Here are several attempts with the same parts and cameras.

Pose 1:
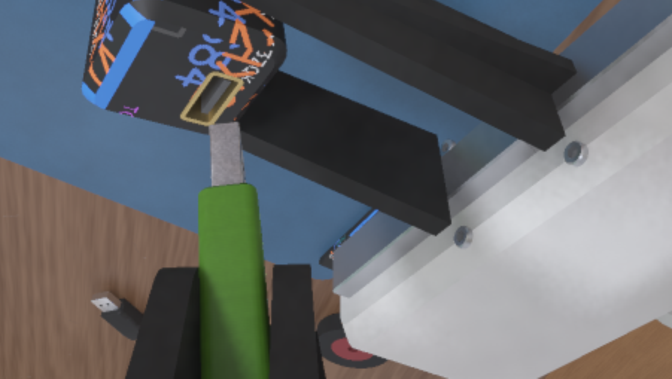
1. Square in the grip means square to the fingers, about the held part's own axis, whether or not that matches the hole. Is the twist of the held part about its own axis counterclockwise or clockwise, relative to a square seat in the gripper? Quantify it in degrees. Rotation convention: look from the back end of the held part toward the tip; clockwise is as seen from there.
0 deg

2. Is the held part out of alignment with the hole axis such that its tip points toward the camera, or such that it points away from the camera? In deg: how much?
0 deg

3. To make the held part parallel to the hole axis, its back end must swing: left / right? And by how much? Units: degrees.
Left, 1 deg

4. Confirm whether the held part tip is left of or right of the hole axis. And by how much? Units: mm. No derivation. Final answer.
Right, 2.5 mm

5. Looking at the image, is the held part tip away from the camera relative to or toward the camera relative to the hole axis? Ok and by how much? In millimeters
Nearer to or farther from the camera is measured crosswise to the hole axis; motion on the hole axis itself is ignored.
Toward, 4.2 mm

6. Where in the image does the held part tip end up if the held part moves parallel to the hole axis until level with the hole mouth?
(224, 83)

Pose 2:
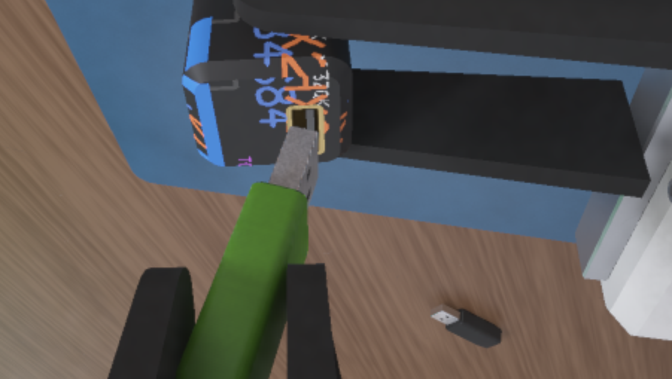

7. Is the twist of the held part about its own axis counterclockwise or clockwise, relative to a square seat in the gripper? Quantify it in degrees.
0 deg

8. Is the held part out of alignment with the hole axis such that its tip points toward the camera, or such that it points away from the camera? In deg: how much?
0 deg

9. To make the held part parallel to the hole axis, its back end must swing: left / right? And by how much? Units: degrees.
Right, 18 deg

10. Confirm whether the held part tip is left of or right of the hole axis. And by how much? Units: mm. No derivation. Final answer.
Left, 0.3 mm

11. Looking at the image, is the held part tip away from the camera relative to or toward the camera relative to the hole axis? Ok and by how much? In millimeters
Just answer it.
Toward, 9.8 mm

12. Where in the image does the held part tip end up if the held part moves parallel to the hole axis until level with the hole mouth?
(302, 94)

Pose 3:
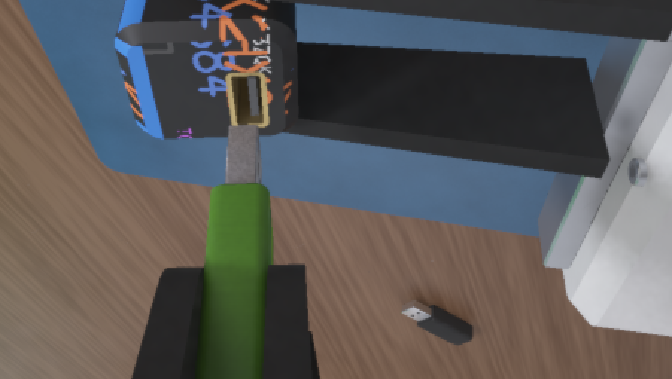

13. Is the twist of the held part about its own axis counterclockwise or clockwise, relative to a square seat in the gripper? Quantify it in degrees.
0 deg

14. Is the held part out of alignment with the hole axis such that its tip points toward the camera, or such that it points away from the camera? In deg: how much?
0 deg

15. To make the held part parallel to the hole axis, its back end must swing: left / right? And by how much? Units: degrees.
0 deg

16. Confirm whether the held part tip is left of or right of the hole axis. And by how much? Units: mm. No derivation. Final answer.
0.0 mm

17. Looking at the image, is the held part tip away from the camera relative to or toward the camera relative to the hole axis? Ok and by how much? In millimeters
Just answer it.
0.0 mm

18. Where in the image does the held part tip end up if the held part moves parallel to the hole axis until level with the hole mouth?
(248, 100)

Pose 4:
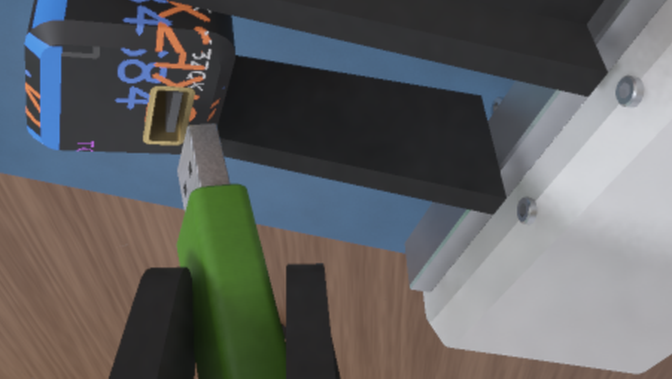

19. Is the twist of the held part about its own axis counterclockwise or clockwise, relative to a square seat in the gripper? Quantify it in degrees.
Clockwise, 16 deg

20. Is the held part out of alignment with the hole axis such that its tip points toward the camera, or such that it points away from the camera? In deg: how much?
Toward, 1 deg

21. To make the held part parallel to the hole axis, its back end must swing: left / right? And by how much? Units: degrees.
Left, 8 deg

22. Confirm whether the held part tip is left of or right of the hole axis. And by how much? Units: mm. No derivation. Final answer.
Right, 4.2 mm

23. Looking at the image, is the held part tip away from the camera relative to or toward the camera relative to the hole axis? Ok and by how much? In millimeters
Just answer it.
Away, 4.6 mm

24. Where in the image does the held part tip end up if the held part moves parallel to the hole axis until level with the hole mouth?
(195, 133)

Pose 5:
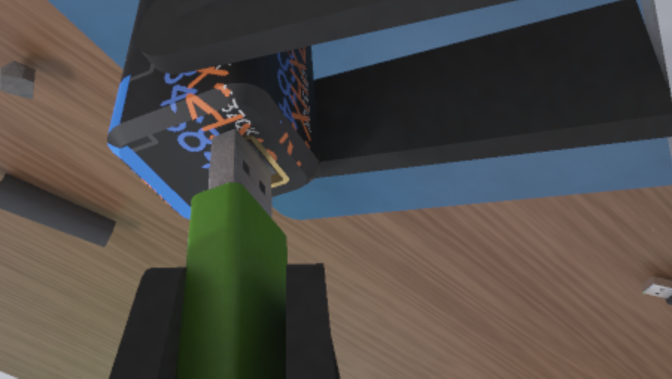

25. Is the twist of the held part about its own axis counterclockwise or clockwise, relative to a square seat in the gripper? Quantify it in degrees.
Counterclockwise, 25 deg

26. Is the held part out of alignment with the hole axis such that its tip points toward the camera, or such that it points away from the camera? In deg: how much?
Away, 3 deg

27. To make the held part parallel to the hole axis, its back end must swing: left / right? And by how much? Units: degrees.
Left, 1 deg

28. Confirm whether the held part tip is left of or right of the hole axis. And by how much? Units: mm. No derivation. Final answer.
Left, 2.1 mm

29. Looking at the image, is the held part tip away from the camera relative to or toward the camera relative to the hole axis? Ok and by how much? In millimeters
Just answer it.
Toward, 3.7 mm

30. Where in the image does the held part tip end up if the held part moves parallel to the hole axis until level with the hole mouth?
(242, 149)

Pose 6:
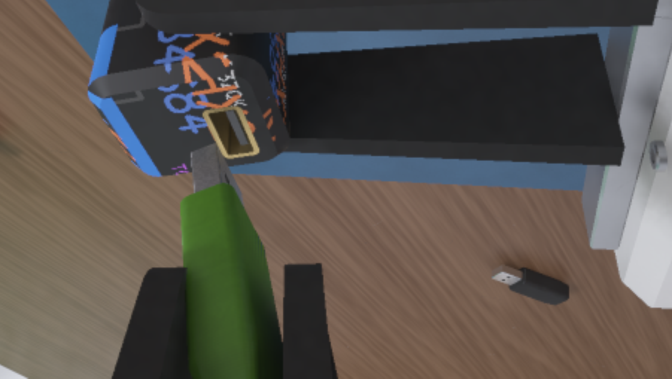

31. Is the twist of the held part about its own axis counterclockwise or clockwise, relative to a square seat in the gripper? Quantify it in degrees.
Counterclockwise, 17 deg

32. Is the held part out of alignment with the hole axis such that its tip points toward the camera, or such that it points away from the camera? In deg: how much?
Away, 17 deg

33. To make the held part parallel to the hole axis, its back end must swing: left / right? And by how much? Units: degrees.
Left, 7 deg

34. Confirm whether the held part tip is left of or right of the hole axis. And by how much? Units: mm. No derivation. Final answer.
Left, 2.2 mm

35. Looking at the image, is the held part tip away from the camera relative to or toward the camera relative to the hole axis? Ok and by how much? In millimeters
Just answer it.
Away, 2.5 mm

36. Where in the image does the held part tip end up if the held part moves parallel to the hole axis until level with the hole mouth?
(218, 141)

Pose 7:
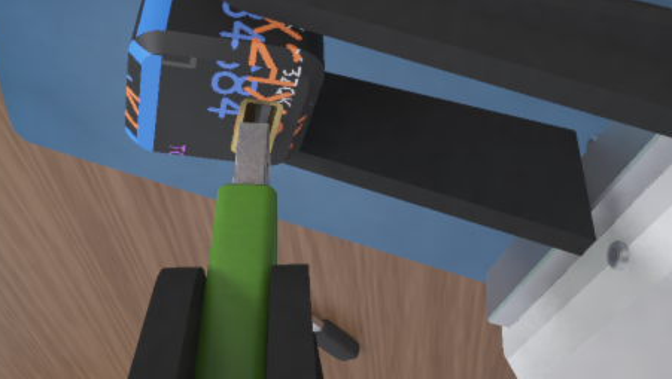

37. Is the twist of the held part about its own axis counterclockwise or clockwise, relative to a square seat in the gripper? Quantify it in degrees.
Clockwise, 1 deg

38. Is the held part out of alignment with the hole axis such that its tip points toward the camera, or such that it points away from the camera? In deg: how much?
Toward, 1 deg

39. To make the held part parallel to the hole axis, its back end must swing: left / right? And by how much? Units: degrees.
Right, 1 deg

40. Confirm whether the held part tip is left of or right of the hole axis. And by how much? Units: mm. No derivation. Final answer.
Right, 0.1 mm

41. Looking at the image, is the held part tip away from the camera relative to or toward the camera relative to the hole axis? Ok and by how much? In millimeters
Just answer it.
Away, 1.5 mm

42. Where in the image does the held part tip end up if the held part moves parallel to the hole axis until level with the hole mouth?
(256, 134)

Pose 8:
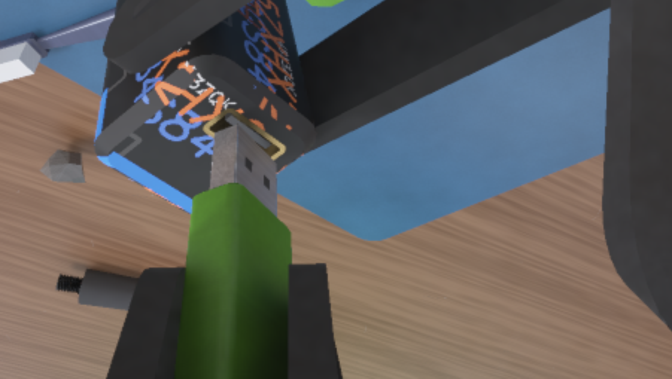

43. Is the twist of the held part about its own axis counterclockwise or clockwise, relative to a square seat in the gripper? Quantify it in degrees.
Counterclockwise, 28 deg

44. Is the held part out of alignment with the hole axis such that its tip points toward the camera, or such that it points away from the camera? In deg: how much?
Toward, 7 deg

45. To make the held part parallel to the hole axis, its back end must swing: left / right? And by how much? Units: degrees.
Right, 7 deg

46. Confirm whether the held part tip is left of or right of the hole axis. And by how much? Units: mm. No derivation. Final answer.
0.0 mm

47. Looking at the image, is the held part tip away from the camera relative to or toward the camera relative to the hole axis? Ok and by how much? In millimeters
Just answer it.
Toward, 0.1 mm

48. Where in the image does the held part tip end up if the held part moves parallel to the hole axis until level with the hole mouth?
(245, 138)
